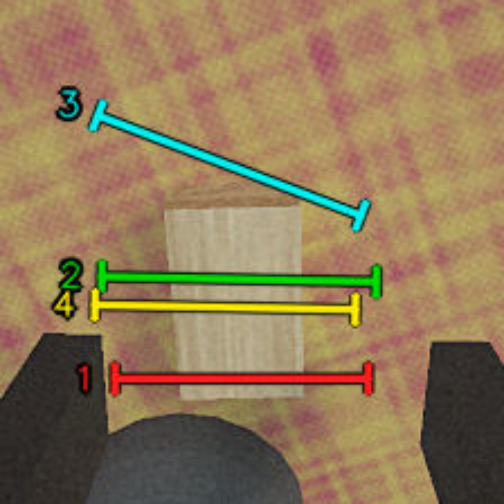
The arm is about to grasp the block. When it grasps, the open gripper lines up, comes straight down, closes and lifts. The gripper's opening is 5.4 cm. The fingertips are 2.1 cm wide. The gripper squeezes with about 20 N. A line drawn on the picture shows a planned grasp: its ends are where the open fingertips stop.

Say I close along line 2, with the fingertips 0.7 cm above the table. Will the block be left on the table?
No
